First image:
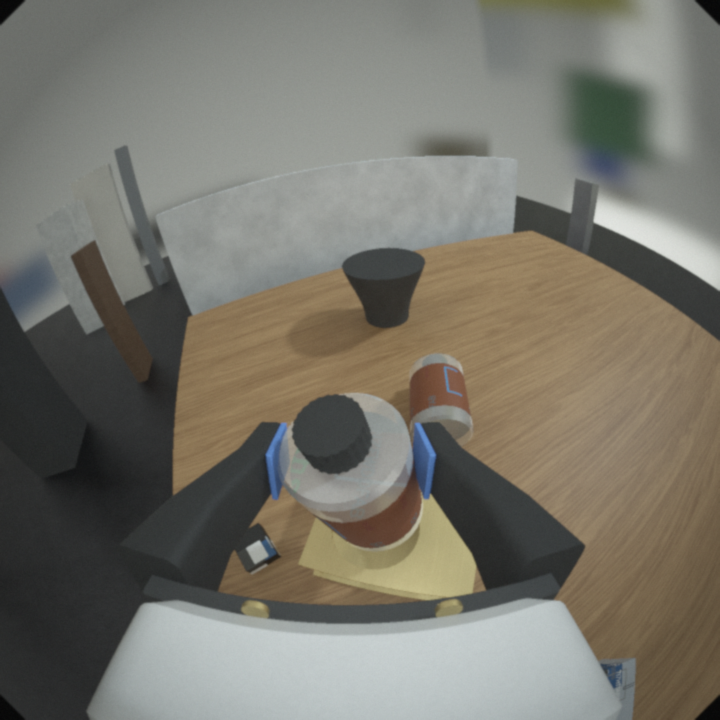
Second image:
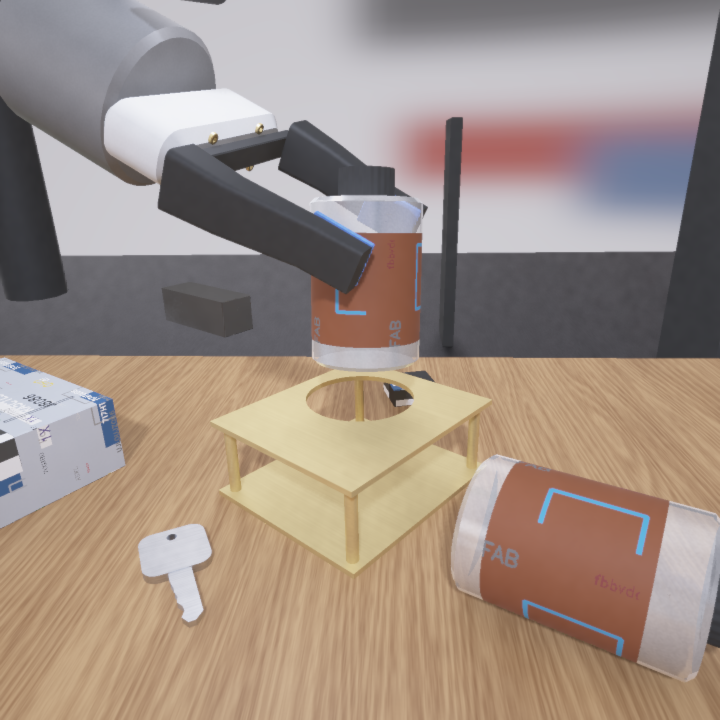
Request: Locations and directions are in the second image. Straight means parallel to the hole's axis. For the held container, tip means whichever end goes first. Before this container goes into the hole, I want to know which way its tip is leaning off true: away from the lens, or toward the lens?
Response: Toward the lens

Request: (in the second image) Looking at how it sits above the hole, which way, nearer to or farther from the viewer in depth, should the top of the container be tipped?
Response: Toward the viewer

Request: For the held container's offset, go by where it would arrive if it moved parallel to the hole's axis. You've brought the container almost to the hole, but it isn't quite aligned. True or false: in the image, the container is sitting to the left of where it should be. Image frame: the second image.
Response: False

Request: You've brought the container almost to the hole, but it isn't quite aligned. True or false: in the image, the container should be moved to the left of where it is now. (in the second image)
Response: True

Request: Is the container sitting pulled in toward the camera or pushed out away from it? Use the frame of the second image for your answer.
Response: Pulled in toward the camera, 4.2 mm.
